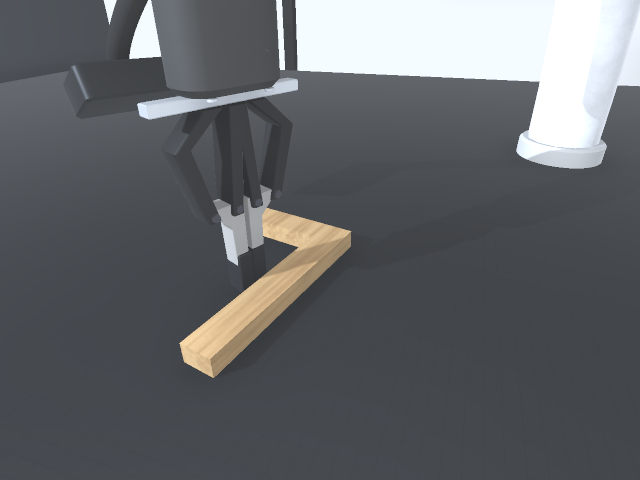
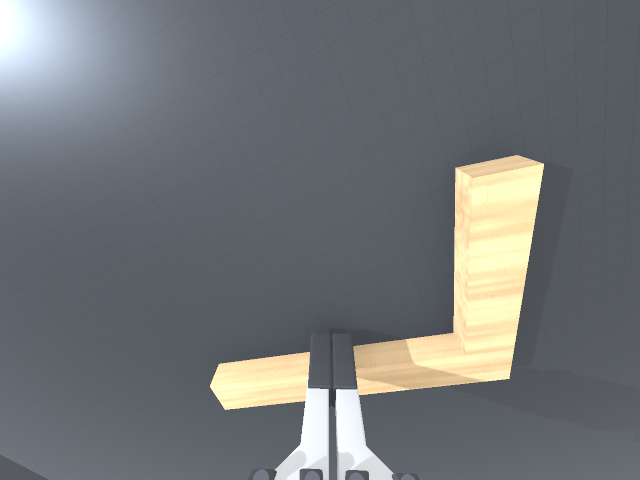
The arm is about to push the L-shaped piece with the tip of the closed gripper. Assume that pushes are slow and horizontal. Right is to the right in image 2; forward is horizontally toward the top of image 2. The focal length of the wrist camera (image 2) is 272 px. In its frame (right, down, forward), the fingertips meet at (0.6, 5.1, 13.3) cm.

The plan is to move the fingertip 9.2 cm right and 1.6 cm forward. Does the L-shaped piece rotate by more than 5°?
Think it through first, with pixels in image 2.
The push goes from (331, 343) to (534, 323).
In image 2, it goes mostly right.
The center of mass is at (394, 339).
The push's line passes through the center of mass.
Pushing right, through the center of mass, slides it with almost no turn.
Answer: No.

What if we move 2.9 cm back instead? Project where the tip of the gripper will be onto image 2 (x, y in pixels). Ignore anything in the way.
(330, 380)

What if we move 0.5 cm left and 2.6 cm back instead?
(321, 377)

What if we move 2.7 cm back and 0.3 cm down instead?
(330, 373)

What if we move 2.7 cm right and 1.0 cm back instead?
(385, 358)
